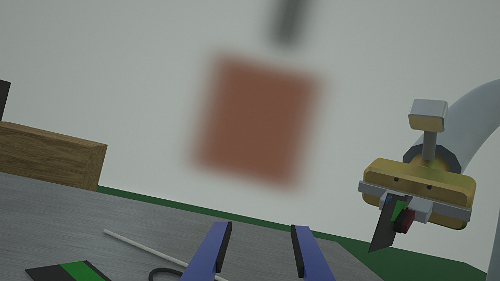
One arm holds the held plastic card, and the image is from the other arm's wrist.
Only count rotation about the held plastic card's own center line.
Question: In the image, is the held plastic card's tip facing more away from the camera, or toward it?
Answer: Toward

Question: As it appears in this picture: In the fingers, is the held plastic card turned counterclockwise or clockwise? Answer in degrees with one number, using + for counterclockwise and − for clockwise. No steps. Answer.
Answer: -4

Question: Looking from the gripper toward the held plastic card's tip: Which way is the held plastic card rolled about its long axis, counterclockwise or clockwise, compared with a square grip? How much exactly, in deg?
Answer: Counterclockwise, 4°
